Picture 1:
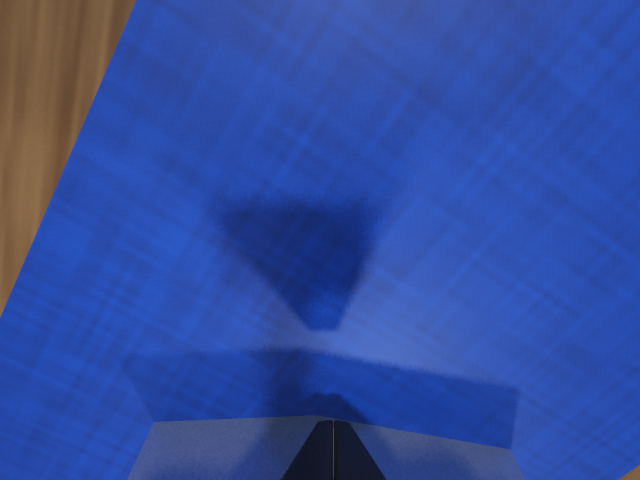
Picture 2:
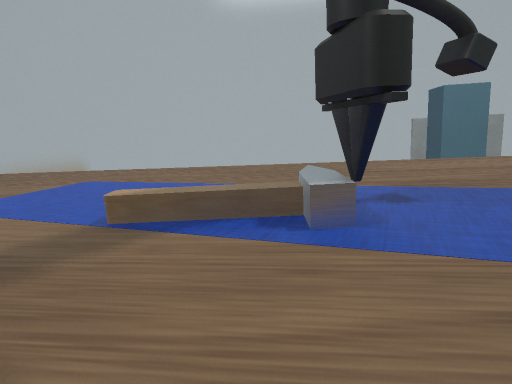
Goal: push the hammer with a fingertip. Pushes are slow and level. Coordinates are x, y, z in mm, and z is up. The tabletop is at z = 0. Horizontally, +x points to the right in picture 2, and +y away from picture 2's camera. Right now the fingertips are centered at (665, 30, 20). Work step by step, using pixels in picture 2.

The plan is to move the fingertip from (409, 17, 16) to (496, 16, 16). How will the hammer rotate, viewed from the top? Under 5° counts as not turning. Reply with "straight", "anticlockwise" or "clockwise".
Center of mass: (311, 193)
Path: (47, 204) to (153, 199)
The line of the push goes through the center of mass.
That leaves almost no lever to turn it.
Answer: straight
